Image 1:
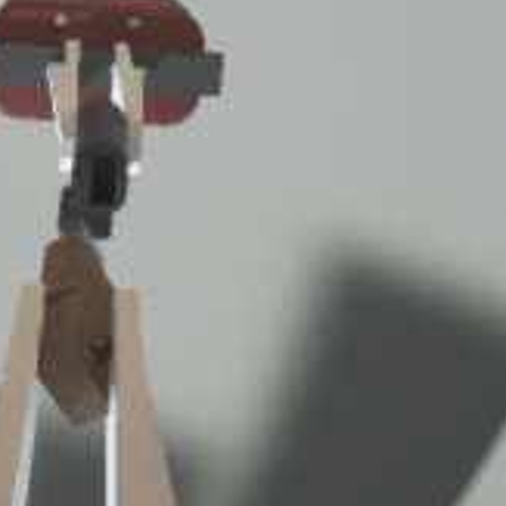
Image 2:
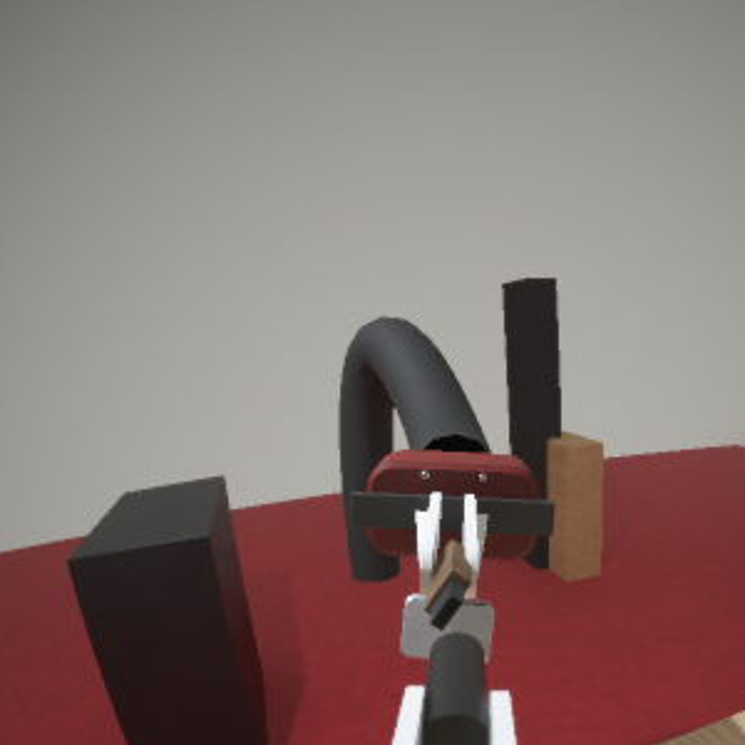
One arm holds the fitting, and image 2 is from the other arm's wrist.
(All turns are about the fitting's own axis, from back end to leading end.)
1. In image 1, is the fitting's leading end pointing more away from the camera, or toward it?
away
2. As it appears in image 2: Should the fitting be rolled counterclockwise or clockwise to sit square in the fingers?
counterclockwise
